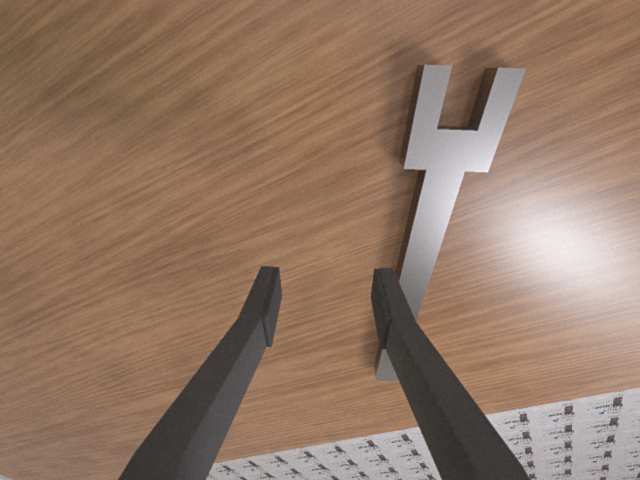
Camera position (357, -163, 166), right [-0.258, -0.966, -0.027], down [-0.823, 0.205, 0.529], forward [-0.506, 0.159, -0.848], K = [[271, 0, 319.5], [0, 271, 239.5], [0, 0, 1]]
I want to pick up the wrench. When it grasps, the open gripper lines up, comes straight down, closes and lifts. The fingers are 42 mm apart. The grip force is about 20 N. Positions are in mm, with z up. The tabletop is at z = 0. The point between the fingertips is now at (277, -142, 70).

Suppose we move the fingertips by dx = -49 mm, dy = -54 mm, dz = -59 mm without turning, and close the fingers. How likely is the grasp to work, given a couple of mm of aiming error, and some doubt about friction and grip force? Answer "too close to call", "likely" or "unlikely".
too close to call

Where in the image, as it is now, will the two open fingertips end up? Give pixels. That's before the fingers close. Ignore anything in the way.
(387, 264) and (448, 265)

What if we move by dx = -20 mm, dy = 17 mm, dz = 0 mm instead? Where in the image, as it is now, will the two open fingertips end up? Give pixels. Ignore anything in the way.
(262, 316) and (344, 317)

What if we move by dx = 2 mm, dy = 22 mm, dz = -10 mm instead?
(241, 273) and (324, 274)

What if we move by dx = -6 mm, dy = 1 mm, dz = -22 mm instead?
(288, 263) and (366, 264)

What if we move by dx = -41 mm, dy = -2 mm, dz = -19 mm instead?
(311, 311) and (381, 312)
